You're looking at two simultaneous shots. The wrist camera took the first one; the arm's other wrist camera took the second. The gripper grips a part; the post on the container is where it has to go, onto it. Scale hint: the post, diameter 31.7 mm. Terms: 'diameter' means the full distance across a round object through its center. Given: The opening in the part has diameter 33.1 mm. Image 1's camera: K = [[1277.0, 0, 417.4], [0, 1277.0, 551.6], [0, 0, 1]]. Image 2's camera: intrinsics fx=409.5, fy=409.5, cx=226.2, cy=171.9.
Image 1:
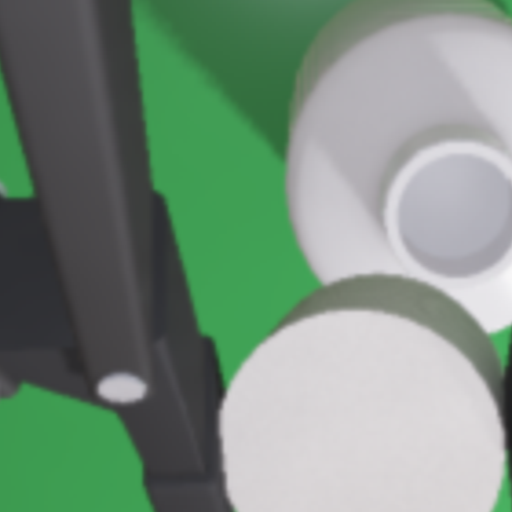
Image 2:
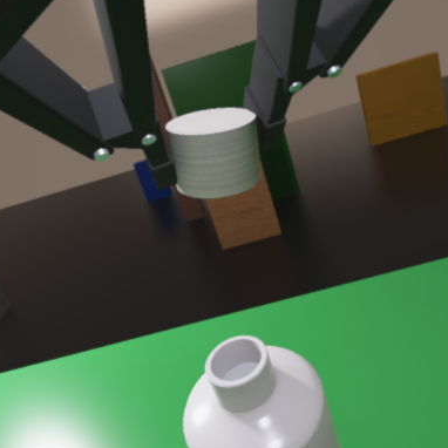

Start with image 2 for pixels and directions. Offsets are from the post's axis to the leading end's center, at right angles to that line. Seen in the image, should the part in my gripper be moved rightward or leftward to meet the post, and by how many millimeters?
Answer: Leftward, 20.0 mm

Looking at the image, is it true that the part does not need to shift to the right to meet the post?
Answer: Yes

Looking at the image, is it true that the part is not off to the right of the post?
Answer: No

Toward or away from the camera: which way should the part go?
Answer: Toward the camera

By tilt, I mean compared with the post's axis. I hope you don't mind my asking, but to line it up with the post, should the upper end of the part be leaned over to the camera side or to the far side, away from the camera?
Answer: Far side

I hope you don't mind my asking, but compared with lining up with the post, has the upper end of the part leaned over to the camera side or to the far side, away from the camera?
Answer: Camera side

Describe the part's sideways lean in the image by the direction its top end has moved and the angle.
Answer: Right, 9°

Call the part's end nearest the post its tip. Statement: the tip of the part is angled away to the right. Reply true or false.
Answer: false

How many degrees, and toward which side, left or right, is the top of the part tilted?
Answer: 9 degrees, right
